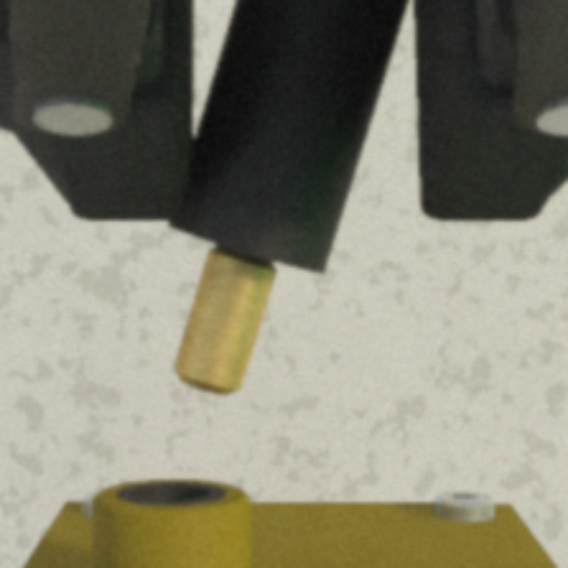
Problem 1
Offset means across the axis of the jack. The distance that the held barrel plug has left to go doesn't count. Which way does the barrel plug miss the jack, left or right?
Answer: right
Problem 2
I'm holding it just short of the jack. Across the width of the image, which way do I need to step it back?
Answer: To the left.
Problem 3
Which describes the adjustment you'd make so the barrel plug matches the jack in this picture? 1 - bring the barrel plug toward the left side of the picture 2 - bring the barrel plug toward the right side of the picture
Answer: 1
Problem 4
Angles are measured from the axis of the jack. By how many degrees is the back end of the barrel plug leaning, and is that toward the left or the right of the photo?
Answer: 17°, toward the right.
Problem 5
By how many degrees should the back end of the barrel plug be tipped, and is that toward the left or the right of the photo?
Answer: 17°, toward the left.
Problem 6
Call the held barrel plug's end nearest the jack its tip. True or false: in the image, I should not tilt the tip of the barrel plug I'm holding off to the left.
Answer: True
